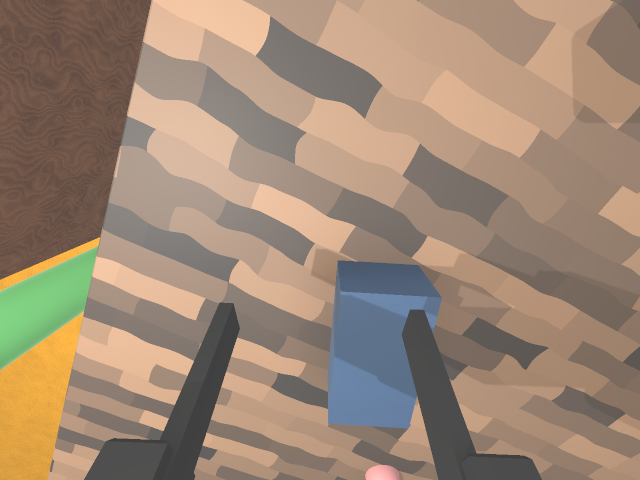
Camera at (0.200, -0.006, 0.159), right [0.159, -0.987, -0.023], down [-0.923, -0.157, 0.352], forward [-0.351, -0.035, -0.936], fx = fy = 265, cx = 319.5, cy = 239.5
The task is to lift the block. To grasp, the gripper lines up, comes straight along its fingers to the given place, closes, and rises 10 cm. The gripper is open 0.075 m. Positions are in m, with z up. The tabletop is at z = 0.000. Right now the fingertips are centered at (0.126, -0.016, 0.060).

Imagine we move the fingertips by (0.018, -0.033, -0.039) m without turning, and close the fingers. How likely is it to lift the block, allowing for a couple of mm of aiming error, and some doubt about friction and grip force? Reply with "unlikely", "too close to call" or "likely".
unlikely

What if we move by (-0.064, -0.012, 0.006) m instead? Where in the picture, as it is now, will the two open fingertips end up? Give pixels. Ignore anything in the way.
(250, 429) and (397, 435)

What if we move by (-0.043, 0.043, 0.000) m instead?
(147, 372) and (297, 378)

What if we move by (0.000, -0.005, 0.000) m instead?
(247, 316) and (415, 322)

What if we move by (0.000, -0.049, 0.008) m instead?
(346, 343) and (523, 350)

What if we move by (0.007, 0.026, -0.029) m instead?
(206, 264) and (345, 269)

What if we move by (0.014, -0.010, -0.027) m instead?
(274, 265) and (416, 270)

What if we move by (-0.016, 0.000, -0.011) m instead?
(242, 327) and (390, 333)
